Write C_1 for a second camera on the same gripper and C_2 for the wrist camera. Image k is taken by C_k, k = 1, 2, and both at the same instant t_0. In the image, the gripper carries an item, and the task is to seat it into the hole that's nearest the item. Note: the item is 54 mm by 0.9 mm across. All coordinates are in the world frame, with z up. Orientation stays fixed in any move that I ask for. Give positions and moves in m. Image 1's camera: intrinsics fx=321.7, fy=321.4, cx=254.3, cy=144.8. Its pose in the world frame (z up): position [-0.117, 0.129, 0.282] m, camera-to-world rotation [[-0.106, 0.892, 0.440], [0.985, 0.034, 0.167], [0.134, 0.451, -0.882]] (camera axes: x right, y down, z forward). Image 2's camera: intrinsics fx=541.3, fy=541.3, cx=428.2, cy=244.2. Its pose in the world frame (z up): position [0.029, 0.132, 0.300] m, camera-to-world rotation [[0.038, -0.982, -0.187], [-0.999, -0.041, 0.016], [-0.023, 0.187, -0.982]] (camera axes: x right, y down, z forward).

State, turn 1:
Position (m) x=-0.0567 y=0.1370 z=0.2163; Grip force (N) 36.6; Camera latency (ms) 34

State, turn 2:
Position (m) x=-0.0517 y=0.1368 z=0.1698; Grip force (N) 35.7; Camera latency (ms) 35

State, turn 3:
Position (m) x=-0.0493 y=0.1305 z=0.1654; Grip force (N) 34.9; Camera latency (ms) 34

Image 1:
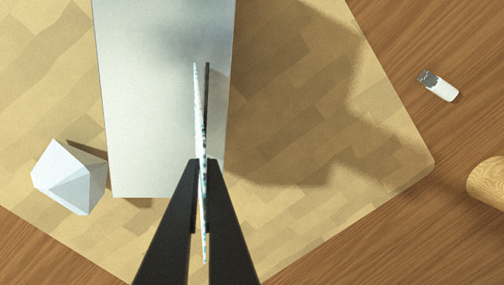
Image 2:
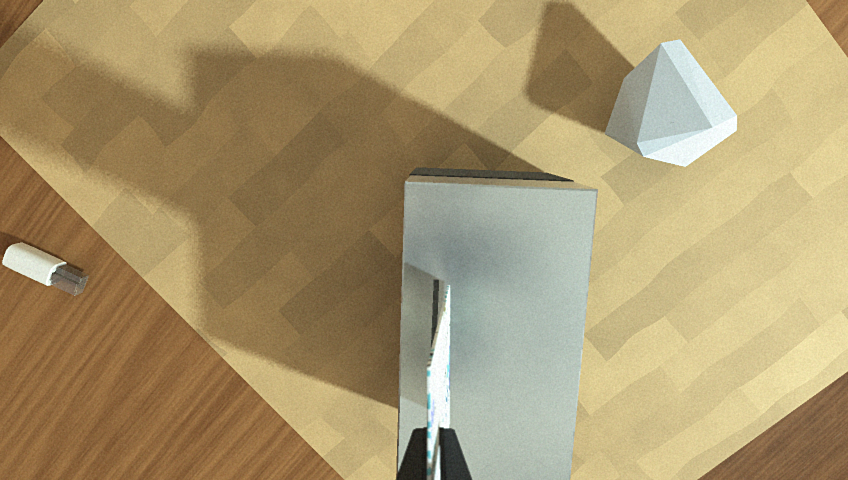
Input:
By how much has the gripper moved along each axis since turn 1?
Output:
x=0.0074 y=-0.0065 z=-0.0509
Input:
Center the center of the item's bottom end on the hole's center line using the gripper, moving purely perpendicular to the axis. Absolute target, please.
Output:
x=-0.0485 y=0.1362 z=0.1654
